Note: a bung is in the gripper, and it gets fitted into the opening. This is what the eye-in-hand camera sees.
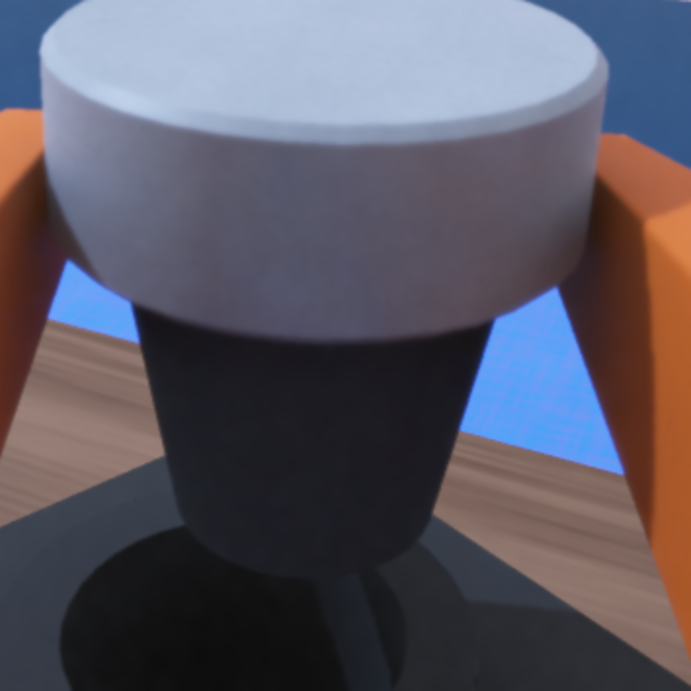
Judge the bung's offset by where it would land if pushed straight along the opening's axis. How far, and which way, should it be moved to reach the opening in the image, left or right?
6 mm left
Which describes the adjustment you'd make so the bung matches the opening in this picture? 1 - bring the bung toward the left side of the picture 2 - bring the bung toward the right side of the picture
1
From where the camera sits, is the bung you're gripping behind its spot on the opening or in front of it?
Behind
